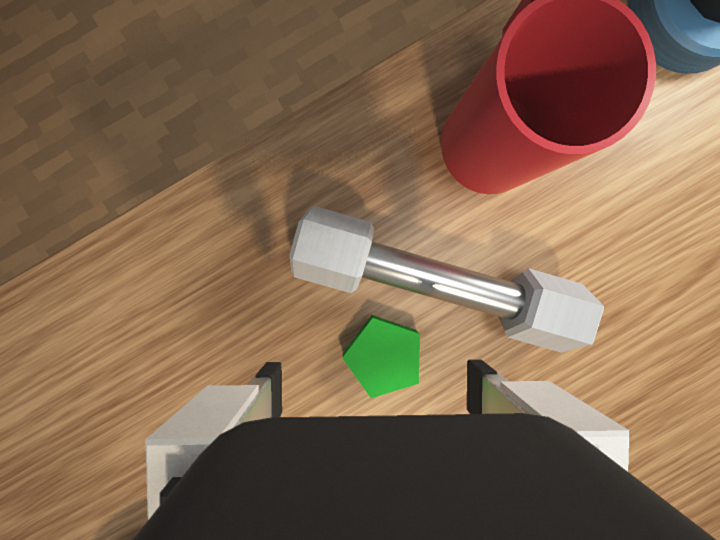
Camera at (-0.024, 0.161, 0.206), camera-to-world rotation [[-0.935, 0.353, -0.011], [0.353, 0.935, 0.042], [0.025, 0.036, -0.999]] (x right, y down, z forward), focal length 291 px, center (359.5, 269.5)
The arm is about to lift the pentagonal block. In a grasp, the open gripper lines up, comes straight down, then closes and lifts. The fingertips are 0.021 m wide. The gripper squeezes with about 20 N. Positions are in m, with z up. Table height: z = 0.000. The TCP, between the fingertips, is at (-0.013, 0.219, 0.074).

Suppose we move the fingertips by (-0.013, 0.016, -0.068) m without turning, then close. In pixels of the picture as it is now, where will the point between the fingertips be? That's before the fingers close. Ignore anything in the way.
(393, 358)

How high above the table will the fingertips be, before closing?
0.006 m

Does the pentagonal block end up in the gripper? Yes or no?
Yes
